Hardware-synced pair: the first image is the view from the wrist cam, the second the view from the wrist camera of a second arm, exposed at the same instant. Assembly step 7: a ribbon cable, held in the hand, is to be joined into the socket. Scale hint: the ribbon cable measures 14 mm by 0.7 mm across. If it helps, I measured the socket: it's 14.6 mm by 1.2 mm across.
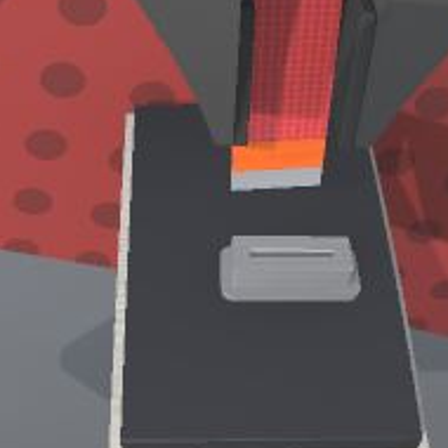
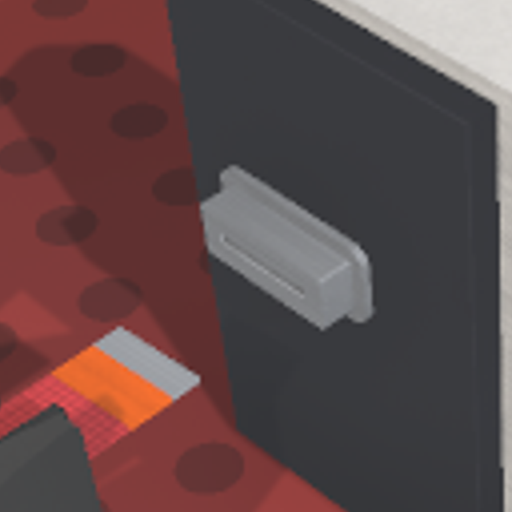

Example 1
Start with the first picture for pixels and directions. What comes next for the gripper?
Turn the ribbon cable 5° clockwise, as seen from its back end. Move the ribbon cable 4.1 mm right and 2.9 mm away from the camera. Then slide it straight in.
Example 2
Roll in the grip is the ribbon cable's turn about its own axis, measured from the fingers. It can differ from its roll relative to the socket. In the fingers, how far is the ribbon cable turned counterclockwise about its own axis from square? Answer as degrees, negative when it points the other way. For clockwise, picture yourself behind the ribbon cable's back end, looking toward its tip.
5
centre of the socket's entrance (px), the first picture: (292, 253)
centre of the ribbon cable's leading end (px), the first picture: (275, 186)
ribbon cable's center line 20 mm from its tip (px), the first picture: (282, 87)
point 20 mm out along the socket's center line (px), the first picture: (303, 173)
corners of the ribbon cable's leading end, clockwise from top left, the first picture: (231, 187), (319, 182), (319, 185), (231, 190)
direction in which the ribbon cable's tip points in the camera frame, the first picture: [0.05, 0.48, 0.88]
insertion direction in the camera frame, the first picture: [0.04, 0.47, 0.88]
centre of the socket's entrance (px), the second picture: (261, 266)
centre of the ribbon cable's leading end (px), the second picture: (159, 353)
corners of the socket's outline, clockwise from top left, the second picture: (221, 235), (302, 290), (303, 297), (222, 242)
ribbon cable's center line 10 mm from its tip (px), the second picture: (90, 401)
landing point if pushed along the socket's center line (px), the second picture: (285, 269)
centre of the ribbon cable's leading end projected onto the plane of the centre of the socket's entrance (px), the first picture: (268, 262)
